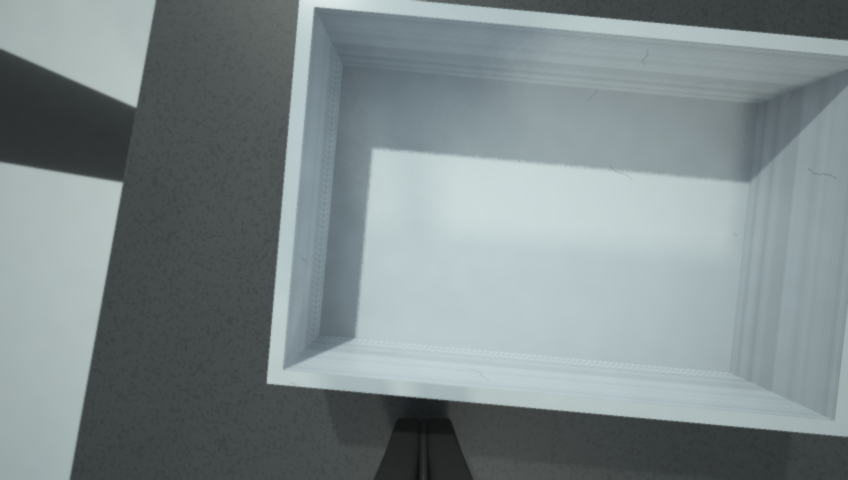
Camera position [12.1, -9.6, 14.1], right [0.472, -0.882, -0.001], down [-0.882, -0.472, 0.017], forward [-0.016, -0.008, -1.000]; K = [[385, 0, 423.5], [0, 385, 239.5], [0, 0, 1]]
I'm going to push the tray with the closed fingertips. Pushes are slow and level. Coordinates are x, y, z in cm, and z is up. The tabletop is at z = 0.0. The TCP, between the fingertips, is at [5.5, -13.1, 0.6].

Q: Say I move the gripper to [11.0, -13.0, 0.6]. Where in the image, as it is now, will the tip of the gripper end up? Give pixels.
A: [494, 304]

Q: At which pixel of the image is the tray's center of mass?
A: [546, 219]

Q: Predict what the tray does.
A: It slides along with almost no turn.

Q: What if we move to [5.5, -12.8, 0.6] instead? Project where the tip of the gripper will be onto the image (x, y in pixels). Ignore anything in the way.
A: [416, 437]

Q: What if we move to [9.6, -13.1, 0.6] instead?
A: [477, 340]

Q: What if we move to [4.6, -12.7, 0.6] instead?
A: [400, 459]
